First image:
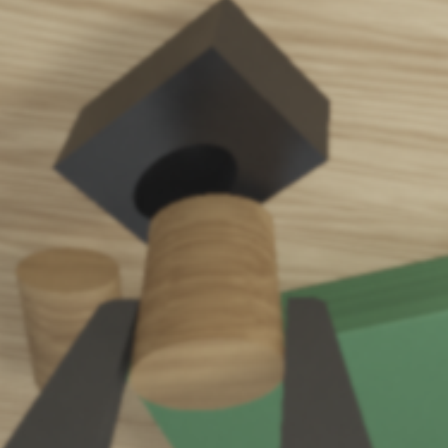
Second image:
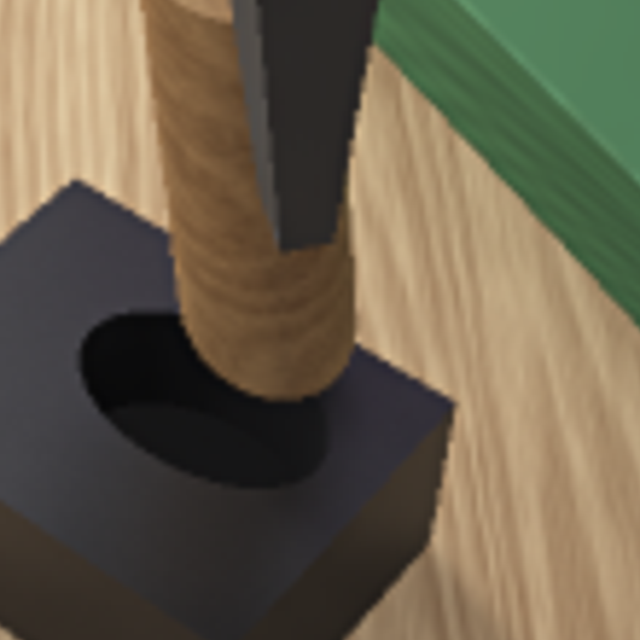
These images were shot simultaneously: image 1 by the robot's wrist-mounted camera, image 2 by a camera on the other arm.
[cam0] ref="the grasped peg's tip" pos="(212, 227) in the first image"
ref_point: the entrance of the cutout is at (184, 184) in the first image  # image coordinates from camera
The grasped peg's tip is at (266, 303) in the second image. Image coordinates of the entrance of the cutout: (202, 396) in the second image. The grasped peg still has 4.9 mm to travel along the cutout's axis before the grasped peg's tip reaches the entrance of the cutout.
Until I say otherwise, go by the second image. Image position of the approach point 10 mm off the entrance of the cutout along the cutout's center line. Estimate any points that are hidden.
(204, 327)
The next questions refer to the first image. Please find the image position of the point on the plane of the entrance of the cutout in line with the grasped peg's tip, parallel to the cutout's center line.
(215, 211)
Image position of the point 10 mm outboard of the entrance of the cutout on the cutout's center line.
(176, 215)
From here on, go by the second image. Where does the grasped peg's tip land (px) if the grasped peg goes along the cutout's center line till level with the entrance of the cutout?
(264, 336)
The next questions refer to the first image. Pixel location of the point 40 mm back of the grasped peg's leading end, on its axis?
(208, 369)
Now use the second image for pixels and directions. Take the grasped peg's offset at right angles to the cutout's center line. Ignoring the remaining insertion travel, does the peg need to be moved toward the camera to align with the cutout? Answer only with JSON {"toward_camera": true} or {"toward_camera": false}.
{"toward_camera": true}
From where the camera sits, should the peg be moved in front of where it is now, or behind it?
in front
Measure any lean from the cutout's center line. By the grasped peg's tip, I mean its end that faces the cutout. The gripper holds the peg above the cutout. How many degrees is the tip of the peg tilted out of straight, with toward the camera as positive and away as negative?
+6°
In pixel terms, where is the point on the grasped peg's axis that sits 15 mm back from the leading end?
(255, 180)
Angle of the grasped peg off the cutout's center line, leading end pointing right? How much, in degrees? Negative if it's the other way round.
7
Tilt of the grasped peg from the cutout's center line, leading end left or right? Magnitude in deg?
right, 7°
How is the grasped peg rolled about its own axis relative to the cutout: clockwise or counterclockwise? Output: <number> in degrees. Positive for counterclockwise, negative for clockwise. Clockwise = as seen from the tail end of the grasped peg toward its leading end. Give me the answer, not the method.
-39
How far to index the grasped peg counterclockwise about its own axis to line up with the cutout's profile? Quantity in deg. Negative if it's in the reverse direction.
39
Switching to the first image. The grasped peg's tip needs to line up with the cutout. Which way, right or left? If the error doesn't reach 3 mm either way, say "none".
left
